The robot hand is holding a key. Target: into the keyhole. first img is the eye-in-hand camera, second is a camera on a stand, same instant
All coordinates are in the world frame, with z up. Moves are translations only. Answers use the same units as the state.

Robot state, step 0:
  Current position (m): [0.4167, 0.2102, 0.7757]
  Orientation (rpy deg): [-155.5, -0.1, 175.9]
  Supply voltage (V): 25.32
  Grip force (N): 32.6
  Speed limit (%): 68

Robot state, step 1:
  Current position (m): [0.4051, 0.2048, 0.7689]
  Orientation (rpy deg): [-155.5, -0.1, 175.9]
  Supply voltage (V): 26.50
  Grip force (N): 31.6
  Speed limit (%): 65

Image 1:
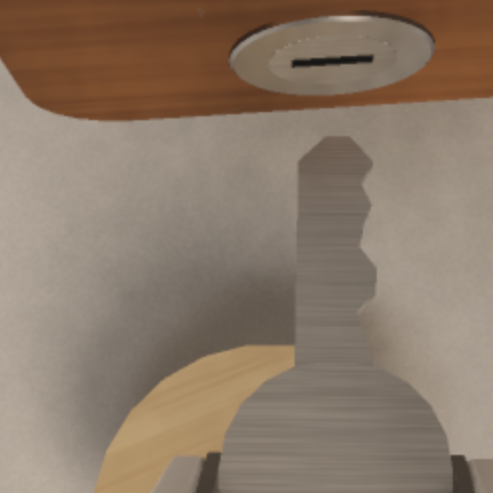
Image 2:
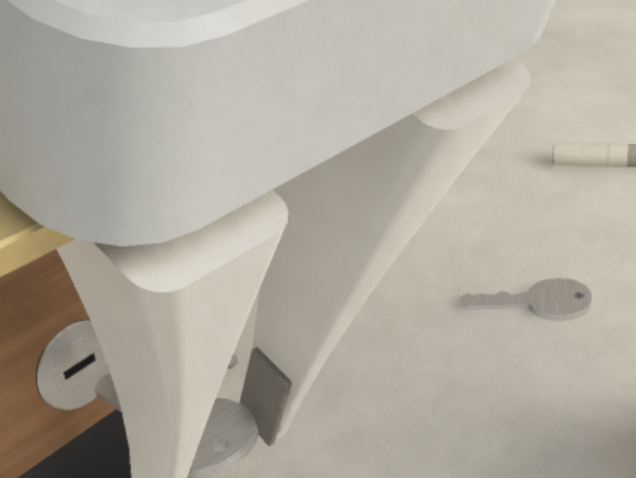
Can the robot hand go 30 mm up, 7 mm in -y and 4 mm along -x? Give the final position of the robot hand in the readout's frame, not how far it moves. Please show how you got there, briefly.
Now at [0.4051, 0.2048, 0.7689]
Move by [-0.0040, -0.0070, 0.0300]
x: 0.4051 - 0.0040 = 0.4011
y: 0.2048 - 0.0070 = 0.1978
z: 0.7689 + 0.0300 = 0.7989
Answer: [0.4011, 0.1978, 0.7989]
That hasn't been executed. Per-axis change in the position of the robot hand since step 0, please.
[-0.0116, -0.0054, -0.0068]
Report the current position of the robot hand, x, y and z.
[0.4051, 0.2048, 0.7689]
